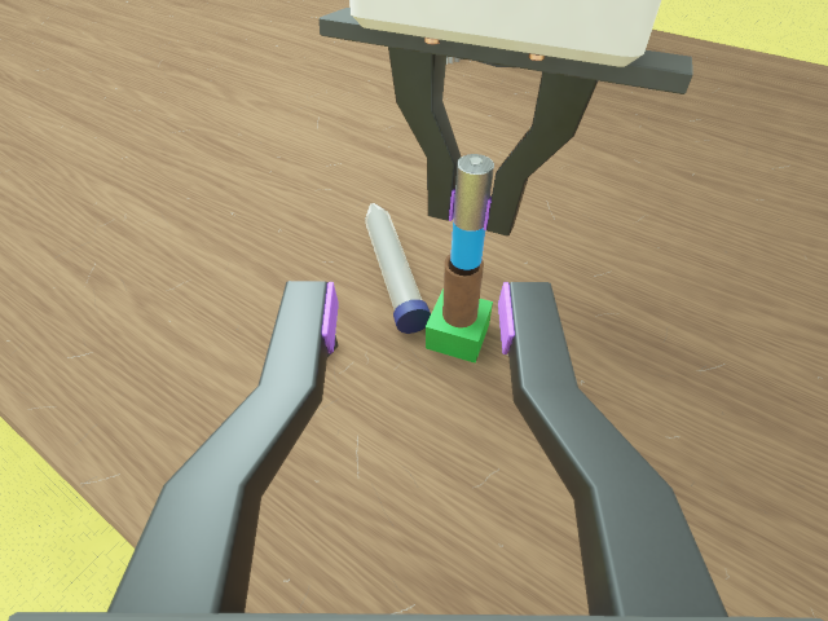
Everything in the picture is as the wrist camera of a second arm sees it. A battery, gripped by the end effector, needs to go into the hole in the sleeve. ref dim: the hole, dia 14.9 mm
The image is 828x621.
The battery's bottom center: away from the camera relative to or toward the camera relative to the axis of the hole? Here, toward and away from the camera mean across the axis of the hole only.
Toward
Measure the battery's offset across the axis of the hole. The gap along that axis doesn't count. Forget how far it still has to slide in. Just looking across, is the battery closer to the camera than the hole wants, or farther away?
closer
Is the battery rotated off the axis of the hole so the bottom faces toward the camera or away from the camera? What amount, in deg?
2 deg toward
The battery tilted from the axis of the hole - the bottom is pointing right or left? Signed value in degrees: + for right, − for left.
-1
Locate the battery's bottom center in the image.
[466, 259]
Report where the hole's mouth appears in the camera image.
[464, 263]
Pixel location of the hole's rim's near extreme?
[463, 274]
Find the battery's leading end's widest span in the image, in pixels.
31
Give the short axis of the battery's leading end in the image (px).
21
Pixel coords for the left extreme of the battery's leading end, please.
[450, 258]
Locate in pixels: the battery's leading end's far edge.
[466, 249]
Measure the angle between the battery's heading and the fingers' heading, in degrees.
7
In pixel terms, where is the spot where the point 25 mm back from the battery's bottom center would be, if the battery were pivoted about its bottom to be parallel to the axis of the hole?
[469, 217]
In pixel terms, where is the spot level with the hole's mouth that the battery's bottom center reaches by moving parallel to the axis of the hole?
[465, 266]
